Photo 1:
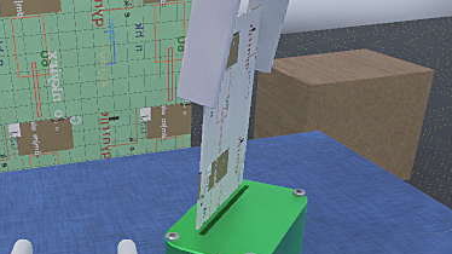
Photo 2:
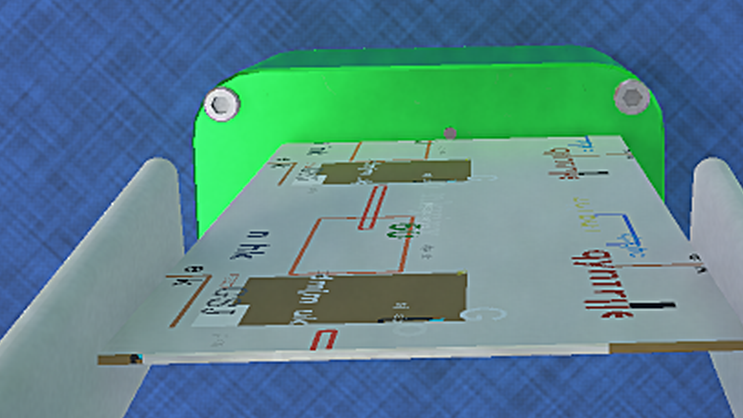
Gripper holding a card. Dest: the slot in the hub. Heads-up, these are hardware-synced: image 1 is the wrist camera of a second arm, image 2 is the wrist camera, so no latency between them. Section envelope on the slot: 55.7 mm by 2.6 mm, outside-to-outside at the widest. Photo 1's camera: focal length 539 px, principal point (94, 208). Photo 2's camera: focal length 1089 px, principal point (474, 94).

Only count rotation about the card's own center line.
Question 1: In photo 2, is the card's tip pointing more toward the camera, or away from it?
Away
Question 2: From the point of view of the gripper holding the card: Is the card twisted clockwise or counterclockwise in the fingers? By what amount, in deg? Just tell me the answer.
1° counterclockwise
